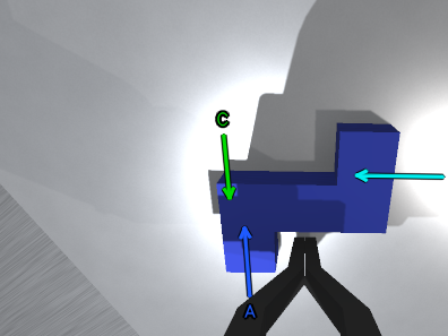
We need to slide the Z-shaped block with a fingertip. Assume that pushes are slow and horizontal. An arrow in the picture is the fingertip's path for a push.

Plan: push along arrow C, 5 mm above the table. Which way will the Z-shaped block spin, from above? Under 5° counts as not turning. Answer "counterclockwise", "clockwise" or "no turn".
counterclockwise

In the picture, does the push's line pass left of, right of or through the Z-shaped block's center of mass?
Left of it

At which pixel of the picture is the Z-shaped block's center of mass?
(304, 201)
